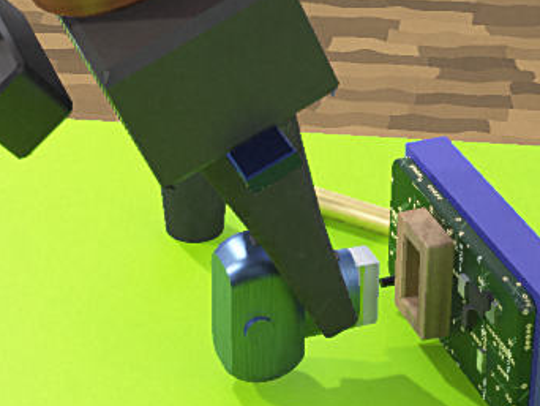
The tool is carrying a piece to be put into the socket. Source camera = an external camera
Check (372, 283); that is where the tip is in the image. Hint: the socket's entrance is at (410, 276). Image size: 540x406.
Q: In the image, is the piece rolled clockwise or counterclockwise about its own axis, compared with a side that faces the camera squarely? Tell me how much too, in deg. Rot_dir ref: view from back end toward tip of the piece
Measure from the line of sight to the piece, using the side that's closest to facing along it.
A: Clockwise, 35.5°
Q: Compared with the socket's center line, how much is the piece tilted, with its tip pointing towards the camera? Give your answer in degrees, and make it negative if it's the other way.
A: 0.0
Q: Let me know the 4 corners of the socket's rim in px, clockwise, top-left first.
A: (404, 236), (418, 254), (415, 316), (401, 298)
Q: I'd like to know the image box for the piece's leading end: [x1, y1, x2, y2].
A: [365, 246, 379, 320]
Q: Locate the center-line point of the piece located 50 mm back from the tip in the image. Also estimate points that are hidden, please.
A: (232, 311)
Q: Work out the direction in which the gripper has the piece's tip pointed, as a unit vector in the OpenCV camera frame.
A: [0.95, -0.15, 0.27]
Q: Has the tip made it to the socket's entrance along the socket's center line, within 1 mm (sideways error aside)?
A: No
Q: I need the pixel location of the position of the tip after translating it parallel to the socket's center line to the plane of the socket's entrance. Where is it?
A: (410, 276)
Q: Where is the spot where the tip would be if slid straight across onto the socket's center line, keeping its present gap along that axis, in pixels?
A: (372, 283)
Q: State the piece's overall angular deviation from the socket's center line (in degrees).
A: 0.0°
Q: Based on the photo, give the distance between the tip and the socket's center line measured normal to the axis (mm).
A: 0.0 mm
